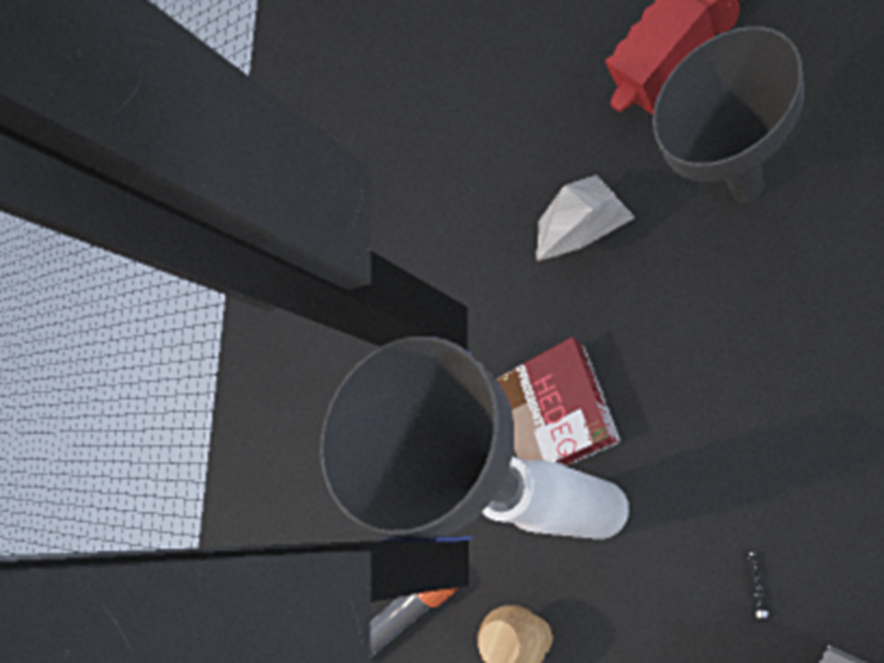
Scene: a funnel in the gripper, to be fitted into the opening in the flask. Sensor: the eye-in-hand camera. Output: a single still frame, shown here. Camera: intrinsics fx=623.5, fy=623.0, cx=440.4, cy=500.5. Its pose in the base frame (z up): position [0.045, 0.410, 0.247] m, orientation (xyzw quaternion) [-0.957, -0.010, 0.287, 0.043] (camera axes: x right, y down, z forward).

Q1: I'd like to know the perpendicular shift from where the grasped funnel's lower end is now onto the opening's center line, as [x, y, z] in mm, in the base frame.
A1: [-4.2, 0.0, 0.0]
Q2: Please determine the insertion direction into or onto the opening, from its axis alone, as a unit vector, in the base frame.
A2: [0.00, 0.00, -1.00]
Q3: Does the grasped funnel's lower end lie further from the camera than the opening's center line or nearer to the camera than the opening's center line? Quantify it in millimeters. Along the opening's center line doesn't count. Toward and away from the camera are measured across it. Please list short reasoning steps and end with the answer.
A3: Tip at (501, 484), opening at (502, 487)
Gap along the axis ≈ 8.5 mm
Pushed straight in, it lands at (514, 487)
Its miss has a component of 11.6 px nearer to the camera
Scale that way ≈ 2.84 px/mm
Offset = 11.6 / 2.84 = 4.1 mm
Answer: nearer, 4.1 mm
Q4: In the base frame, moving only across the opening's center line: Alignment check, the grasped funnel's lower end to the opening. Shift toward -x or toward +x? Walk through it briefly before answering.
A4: Move toward the bottom of the picture ≈ 0.9 mm, along [-0.22, -0.98, 0.00]
Move further from the camera ≈ 4.1 mm, along [-0.98, 0.22, 0.00]
x: 0.9 × -0.22 + 4.1 × -0.98 = -4.2 mm
Answer: -x
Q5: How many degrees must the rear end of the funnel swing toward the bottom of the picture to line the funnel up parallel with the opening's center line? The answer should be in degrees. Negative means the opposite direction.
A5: 6
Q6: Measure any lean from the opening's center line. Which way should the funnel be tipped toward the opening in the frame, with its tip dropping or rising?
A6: rising
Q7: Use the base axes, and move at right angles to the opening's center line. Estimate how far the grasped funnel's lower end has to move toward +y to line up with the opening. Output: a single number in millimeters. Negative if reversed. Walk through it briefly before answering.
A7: Move toward the bottom of the picture ≈ 0.9 mm, along [-0.22, -0.98, 0.00]
Move further from the camera ≈ 4.1 mm, along [-0.98, 0.22, 0.00]
y: 0.9 × -0.98 + 4.1 × 0.22 = 0.0 mm
Answer: 0.0
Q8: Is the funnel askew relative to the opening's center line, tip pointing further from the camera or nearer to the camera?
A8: further
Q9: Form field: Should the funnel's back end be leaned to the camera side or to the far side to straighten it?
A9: The back end should be leaned 5° to the far side.
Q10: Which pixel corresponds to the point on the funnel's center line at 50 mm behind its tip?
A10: (422, 443)
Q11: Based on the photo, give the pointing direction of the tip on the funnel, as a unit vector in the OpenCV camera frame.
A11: [0.45, 0.17, 0.88]
